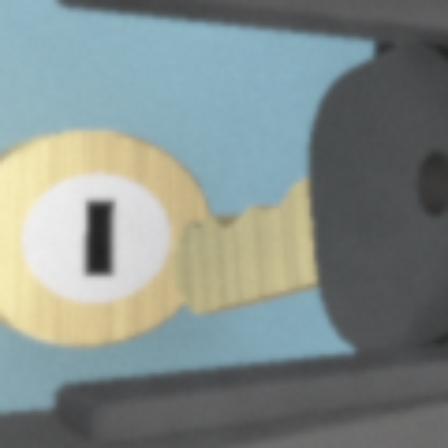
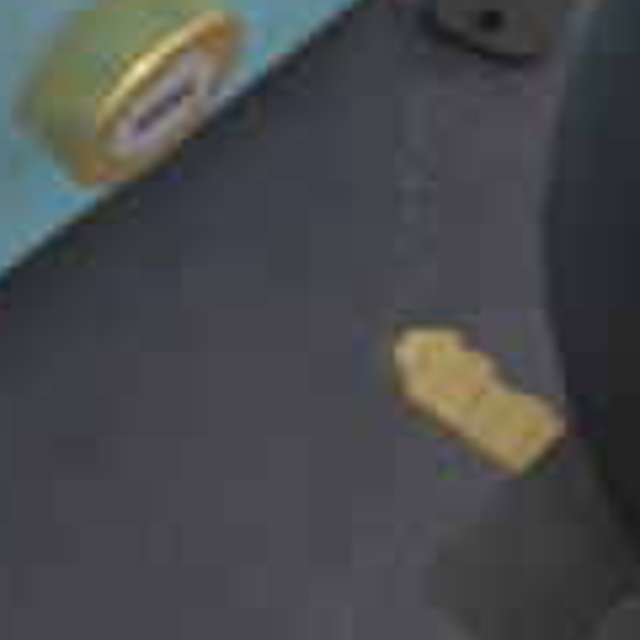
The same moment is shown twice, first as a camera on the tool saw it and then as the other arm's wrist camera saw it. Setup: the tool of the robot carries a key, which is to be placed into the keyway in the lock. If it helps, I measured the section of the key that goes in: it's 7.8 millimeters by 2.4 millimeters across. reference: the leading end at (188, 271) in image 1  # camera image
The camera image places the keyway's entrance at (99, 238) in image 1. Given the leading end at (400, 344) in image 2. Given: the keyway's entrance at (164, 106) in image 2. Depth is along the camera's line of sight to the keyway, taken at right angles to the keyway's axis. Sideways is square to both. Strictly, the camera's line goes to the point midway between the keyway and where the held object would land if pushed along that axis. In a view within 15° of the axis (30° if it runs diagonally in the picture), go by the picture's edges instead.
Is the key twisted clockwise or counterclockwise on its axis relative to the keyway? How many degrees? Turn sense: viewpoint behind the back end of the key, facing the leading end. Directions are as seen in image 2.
Counterclockwise, 1°
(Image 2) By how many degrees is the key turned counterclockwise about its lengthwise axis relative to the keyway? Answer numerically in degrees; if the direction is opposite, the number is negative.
1
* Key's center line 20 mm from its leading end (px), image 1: (307, 233)
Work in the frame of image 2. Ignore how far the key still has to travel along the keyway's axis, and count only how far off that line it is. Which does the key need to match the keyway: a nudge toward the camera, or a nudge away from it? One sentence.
It needs a nudge away from the camera.
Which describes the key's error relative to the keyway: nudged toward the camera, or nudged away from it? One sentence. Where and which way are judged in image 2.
It's nudged toward the camera.
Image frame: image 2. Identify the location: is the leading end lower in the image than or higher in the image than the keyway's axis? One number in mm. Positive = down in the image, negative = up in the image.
0.8
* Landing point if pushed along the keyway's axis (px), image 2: (152, 106)
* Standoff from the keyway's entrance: 34.2 mm
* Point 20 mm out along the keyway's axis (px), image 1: (159, 244)
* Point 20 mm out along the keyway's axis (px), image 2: (304, 240)
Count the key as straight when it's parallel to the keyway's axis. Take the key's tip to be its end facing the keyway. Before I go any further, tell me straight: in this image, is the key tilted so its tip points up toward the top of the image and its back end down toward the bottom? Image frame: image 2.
No
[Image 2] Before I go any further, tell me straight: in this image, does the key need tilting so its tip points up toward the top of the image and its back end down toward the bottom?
Yes
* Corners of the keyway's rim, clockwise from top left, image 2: (134, 122), (195, 76), (192, 90), (132, 136)
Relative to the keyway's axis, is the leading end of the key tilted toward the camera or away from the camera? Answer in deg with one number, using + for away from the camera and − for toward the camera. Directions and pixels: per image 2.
-9
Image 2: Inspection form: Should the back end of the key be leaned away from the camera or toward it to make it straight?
The back end should be leaned 9° toward the camera.
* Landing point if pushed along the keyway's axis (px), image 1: (78, 255)
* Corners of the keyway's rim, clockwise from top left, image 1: (85, 199), (114, 200), (113, 275), (83, 276)
